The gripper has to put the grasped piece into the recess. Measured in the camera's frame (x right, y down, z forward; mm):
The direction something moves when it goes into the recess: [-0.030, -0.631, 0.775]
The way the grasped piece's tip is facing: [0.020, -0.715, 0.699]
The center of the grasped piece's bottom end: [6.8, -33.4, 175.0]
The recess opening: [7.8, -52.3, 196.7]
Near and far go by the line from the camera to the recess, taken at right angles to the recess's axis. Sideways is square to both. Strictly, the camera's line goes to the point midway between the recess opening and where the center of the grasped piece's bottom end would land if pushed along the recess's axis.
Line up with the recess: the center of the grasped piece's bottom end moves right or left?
Right

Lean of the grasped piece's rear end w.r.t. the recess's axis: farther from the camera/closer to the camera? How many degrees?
Farther, 6.0 deg

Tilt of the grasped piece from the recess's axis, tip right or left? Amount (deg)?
Right, 3.8 deg

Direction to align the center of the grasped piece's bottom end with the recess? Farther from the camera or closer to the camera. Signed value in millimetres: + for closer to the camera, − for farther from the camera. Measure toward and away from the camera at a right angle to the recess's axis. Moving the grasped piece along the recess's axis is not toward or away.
+1
